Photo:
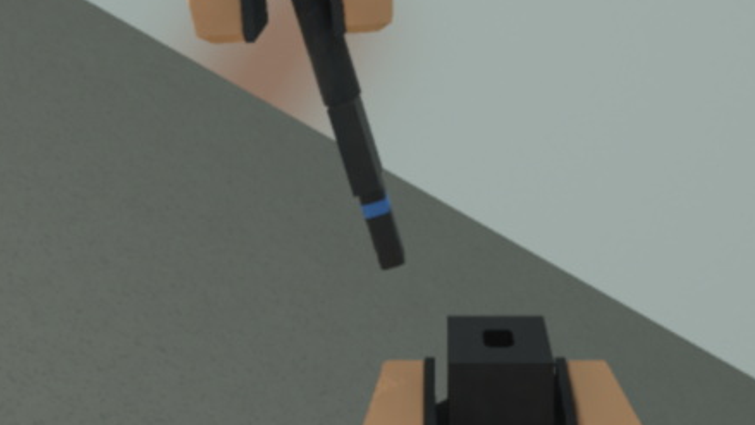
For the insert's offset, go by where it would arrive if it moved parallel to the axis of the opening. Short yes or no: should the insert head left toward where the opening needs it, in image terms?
No
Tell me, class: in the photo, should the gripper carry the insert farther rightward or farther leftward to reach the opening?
It should carry it farther rightward.
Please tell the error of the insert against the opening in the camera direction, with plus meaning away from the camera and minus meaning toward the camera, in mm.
-2.8 mm
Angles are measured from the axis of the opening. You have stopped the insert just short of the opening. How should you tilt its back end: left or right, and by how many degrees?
Right, 16°
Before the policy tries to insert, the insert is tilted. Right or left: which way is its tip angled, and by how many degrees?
Right, 16 degrees
